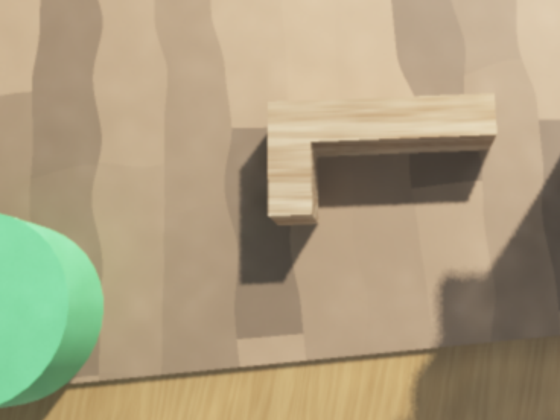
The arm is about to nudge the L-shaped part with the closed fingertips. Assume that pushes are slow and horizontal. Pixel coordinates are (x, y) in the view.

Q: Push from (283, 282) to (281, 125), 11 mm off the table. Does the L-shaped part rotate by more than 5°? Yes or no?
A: Yes
